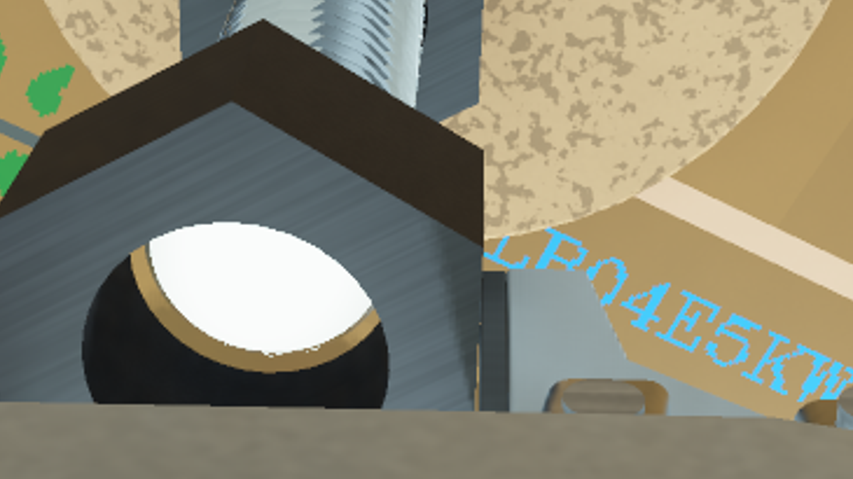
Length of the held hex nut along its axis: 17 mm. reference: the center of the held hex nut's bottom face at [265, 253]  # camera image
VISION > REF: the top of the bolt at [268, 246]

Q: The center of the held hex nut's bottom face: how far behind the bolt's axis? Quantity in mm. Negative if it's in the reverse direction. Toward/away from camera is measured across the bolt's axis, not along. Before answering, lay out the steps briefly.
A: Leading end at [265, 253], bolt at [268, 246]
Gap along the axis ≈ 1.1 mm
Pushed straight on, it lands at [266, 247]
Its miss has a component of 0.6 px away from the viewer
Scale that way ≈ 11.86 px/mm
Offset = 0.6 / 11.86 = 0.1 mm
=> 0.1
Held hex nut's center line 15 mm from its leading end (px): [239, 348]
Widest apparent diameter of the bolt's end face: 240 px
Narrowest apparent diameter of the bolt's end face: 213 px
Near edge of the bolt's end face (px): [297, 140]
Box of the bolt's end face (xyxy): [150, 135, 387, 351]
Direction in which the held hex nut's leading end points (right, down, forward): [0.03, -0.43, 0.90]
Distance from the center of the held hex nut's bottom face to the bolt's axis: 0.1 mm
